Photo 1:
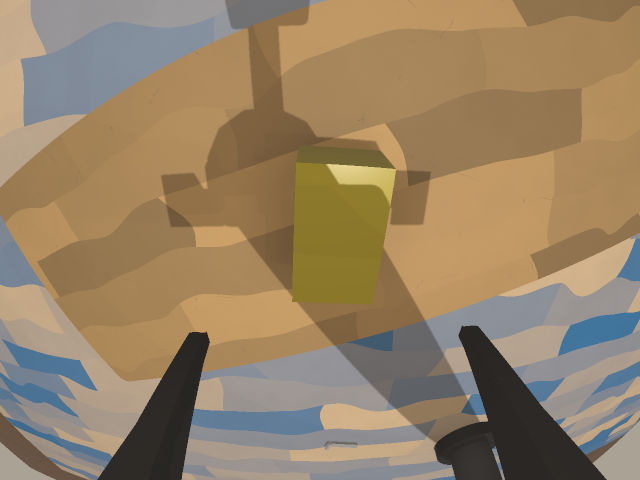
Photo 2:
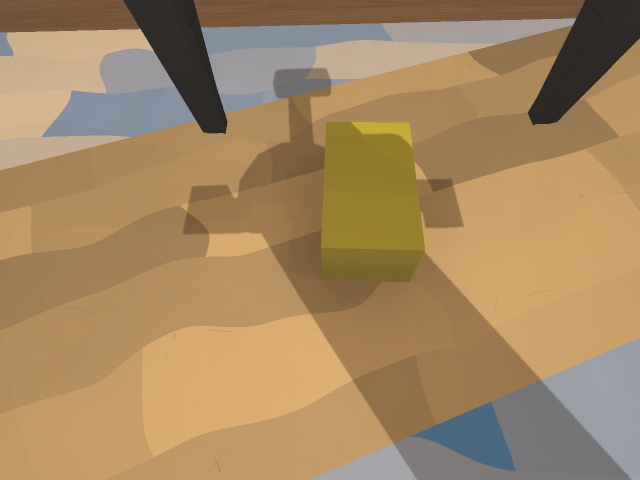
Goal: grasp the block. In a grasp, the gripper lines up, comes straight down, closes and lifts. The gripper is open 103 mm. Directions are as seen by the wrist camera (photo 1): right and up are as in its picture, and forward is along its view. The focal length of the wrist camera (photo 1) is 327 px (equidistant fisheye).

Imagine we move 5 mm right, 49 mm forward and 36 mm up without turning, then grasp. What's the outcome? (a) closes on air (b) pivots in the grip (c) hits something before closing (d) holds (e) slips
d
